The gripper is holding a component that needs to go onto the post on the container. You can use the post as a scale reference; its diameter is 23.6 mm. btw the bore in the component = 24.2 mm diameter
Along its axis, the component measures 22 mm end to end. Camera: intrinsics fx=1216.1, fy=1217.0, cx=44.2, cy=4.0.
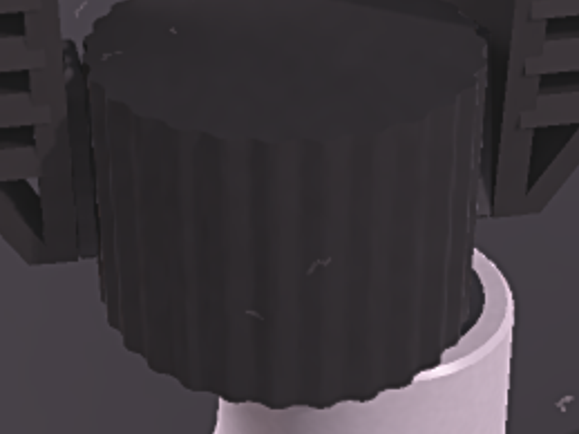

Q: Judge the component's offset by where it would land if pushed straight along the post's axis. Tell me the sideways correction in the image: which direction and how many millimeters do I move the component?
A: Right, 6.4 mm
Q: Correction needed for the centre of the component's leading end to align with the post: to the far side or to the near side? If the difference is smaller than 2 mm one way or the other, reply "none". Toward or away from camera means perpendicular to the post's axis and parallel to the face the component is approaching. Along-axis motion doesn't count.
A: none
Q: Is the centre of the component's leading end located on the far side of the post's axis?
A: No
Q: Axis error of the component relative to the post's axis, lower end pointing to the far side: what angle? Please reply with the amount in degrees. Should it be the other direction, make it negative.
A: 3
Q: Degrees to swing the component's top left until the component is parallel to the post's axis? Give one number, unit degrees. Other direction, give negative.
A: 0
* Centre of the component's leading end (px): [279, 281]
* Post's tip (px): [359, 283]
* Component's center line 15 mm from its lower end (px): [278, 121]
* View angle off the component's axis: 53°
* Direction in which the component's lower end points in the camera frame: [0.08, 0.91, 0.41]
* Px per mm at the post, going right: 12.6
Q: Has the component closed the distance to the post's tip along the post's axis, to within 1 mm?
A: Yes
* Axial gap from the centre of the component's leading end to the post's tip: 0.8 mm
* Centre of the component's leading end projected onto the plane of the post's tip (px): [279, 289]
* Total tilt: 3°
